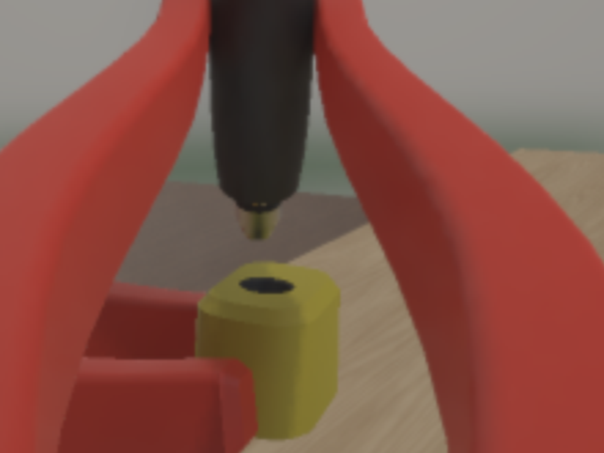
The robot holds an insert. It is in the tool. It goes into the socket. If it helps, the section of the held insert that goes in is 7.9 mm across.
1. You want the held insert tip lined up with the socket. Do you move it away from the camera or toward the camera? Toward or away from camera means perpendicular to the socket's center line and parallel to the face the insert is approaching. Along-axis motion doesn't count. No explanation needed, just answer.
toward

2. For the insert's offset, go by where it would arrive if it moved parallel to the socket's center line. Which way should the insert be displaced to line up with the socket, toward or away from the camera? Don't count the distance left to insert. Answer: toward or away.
toward

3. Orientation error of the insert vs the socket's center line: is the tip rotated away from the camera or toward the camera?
away

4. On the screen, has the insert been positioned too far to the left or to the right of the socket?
It has been positioned too far to the left.

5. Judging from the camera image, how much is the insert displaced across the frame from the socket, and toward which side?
1.9 mm toward the left

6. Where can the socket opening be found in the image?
(266, 285)

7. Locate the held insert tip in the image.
(257, 232)

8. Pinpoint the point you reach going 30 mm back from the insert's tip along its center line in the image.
(261, 55)

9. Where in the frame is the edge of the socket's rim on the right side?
(291, 286)

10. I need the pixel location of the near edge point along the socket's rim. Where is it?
(266, 293)

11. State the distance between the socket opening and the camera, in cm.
18.8 cm

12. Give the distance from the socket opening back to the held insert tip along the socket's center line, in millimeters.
6.5 mm

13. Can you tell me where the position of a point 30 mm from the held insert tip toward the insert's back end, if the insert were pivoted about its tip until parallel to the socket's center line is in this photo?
(266, 42)

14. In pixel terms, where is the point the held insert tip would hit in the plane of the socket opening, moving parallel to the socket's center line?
(255, 276)
